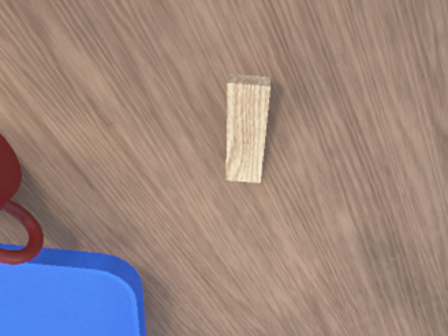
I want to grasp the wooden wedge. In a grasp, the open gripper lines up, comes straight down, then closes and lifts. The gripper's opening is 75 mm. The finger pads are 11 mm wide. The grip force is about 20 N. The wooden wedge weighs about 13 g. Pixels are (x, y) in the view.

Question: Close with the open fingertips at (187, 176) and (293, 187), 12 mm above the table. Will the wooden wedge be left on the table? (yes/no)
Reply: yes
